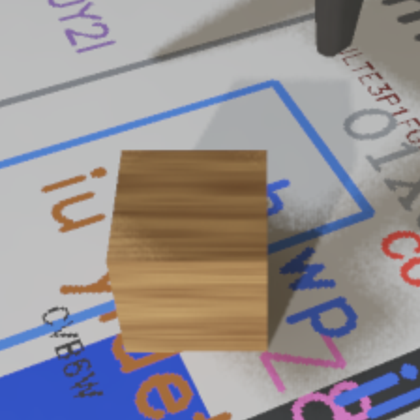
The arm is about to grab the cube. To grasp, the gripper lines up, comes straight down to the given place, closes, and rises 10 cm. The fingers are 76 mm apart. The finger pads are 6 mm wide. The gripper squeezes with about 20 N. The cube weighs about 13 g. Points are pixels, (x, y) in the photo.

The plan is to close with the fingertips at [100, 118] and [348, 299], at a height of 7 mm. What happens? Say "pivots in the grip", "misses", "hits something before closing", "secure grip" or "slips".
slips
